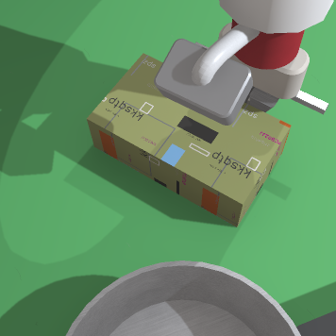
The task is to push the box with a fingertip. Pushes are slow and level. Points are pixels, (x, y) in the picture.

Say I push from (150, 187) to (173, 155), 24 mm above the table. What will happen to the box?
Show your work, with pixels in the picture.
In the picture, it goes mostly up.
The center of mass is at (188, 136).
The push's line passes through the center of mass.
Pushing up, through the center of mass, slides it with almost no turn.
Answer: It slides along with almost no turn.
